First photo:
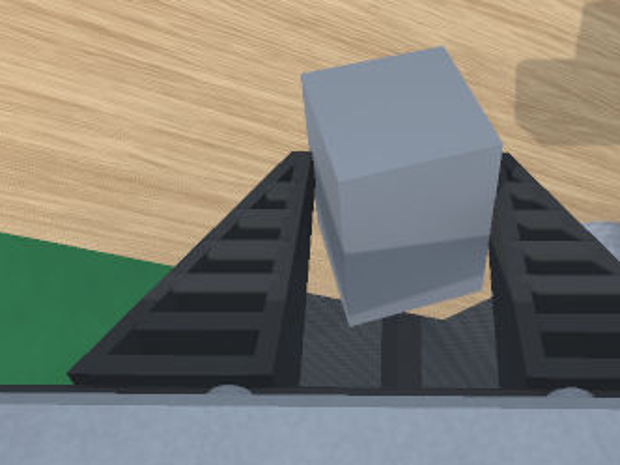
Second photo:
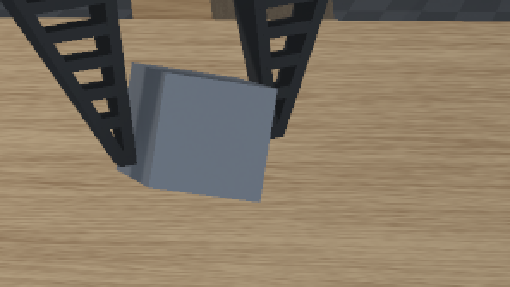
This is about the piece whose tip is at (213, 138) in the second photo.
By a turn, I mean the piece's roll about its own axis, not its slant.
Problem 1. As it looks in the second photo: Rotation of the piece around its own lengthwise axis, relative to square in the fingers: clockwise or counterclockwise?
clockwise
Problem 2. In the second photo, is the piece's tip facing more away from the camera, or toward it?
toward
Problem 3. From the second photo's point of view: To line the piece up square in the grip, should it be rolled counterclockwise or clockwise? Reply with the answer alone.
counterclockwise
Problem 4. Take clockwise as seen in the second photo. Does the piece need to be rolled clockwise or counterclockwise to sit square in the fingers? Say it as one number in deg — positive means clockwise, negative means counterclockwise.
-18
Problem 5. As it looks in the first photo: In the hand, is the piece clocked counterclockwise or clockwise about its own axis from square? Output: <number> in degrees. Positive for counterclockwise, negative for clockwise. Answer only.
+18
